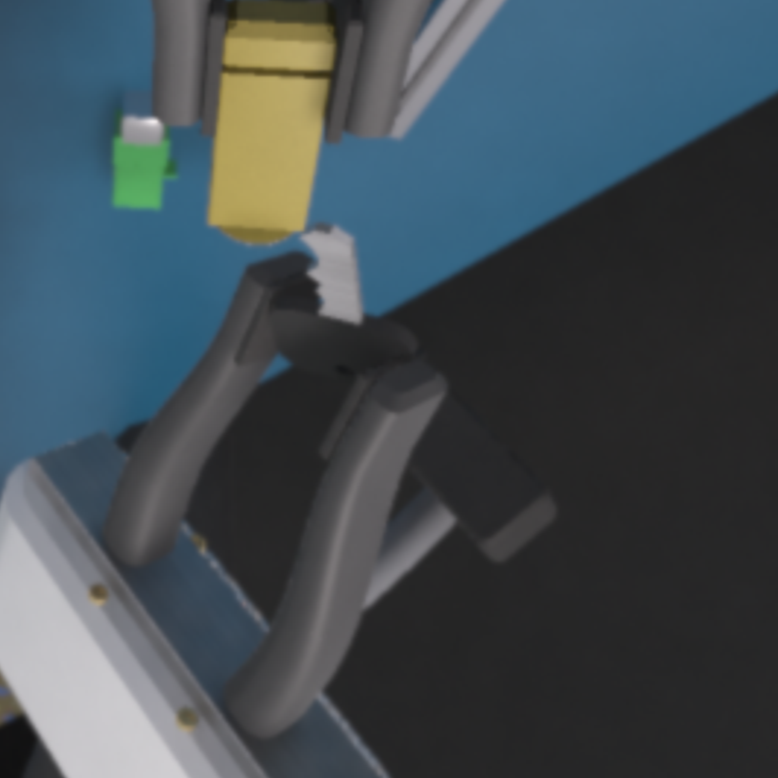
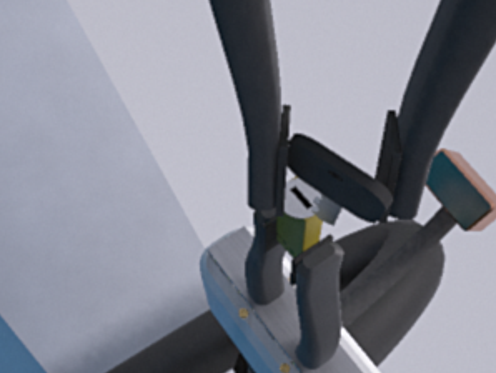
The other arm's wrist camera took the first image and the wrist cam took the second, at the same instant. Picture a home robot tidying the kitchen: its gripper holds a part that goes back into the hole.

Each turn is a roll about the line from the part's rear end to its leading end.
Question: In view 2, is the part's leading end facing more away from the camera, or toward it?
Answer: away
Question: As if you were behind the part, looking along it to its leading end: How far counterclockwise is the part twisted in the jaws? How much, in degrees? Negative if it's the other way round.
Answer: -31
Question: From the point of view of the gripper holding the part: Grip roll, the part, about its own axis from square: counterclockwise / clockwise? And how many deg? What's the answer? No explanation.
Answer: clockwise, 31°
